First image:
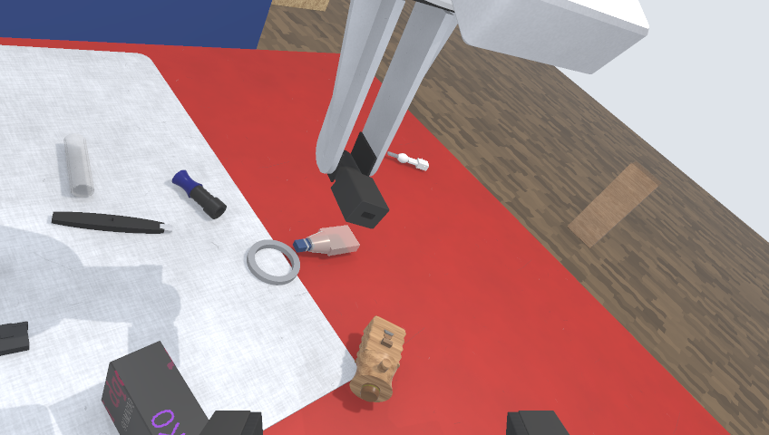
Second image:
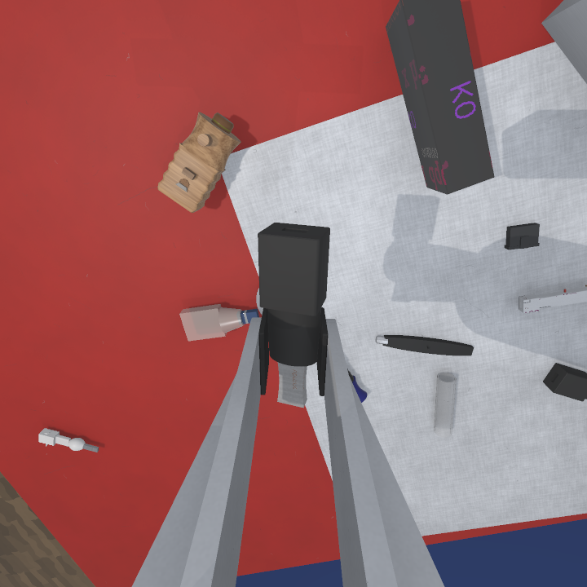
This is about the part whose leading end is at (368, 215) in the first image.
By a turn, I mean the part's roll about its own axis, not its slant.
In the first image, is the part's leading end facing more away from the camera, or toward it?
toward

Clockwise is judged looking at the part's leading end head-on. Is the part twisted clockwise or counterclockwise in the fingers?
clockwise

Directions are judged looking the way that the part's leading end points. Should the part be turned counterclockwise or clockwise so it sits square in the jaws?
clockwise

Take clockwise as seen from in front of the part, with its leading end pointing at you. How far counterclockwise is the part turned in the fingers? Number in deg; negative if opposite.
-17

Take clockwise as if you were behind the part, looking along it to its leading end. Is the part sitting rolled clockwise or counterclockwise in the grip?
counterclockwise
